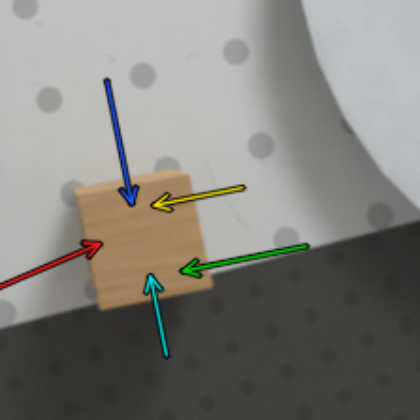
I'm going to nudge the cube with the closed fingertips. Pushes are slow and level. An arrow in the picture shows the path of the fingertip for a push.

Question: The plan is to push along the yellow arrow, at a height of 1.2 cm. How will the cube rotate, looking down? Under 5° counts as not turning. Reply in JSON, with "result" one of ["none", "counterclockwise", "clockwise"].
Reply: {"result": "counterclockwise"}

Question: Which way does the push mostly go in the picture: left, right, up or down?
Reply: left

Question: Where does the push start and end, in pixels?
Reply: From (243, 187) to (154, 205)
